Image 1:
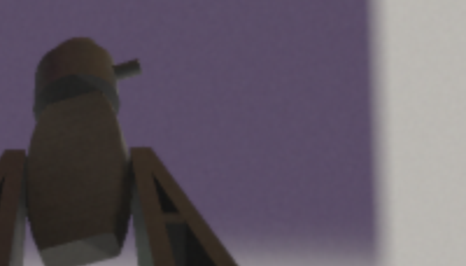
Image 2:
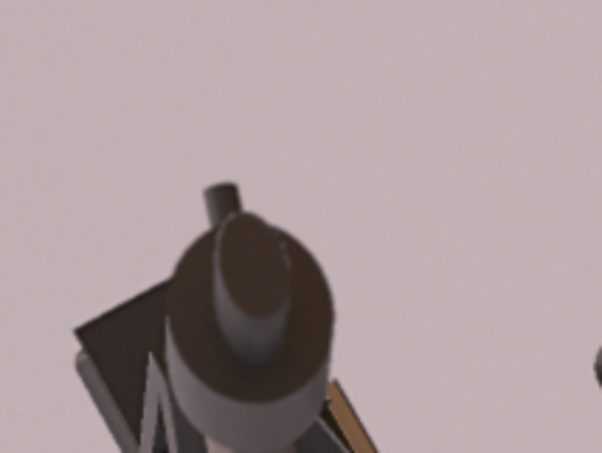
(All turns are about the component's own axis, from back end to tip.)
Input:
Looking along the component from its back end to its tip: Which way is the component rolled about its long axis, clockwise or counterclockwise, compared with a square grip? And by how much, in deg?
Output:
Counterclockwise, 16.9 degrees

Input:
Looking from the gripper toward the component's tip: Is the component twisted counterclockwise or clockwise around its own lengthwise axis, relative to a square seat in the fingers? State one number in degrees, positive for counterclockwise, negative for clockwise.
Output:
16.9
